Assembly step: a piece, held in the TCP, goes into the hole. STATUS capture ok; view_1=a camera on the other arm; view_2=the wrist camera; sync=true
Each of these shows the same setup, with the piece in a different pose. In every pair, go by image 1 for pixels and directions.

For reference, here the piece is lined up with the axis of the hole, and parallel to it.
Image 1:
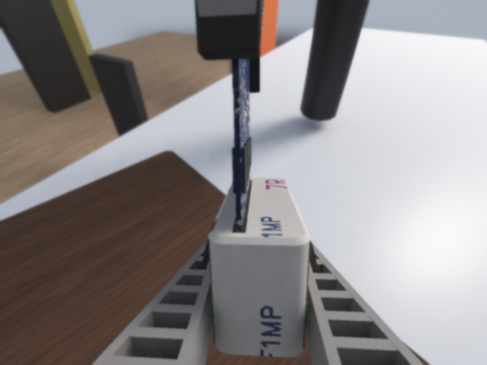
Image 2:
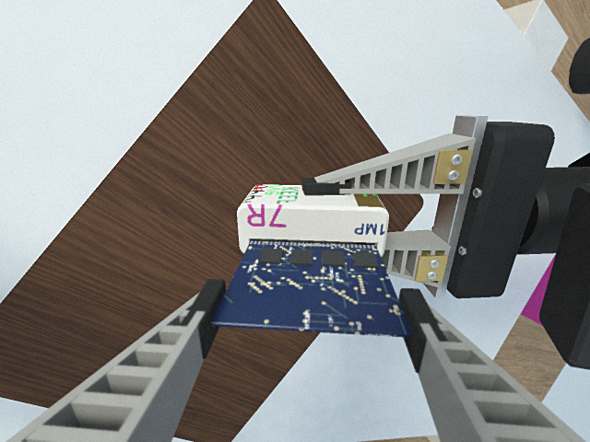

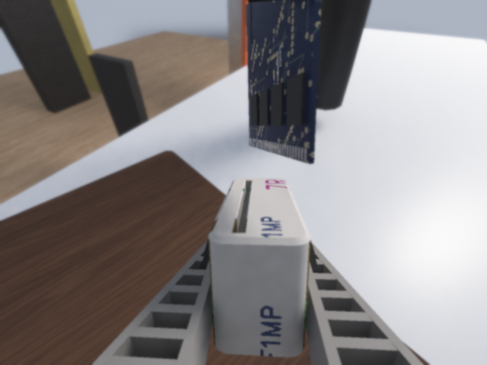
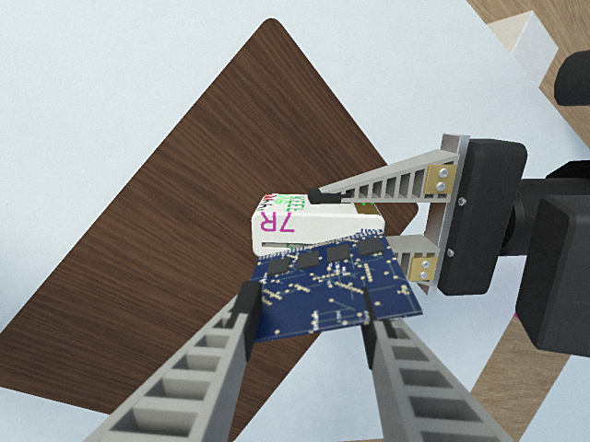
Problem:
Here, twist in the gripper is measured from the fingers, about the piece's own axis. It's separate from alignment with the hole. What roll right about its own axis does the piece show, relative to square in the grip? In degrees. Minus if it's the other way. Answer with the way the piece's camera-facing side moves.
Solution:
17
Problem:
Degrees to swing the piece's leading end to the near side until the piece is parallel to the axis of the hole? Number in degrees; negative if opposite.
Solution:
0
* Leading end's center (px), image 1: (271, 152)
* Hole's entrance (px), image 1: (245, 197)
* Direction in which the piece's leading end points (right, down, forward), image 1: [0.03, 0.97, 0.25]

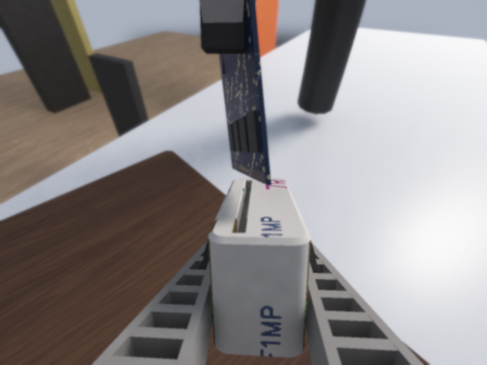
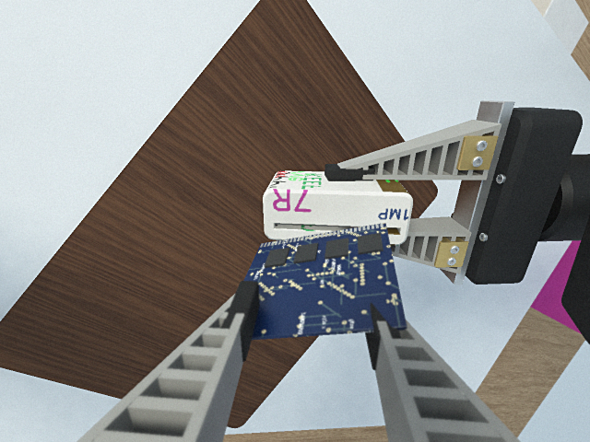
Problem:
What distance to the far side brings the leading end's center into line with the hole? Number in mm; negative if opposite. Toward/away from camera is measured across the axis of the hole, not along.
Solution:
-8
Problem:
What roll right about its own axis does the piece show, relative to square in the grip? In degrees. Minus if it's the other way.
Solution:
16
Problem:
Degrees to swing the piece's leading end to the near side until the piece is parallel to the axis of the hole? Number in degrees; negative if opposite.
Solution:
-4
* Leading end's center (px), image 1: (246, 174)
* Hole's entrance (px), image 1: (245, 197)
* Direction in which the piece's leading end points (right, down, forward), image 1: [0.11, 0.98, 0.18]
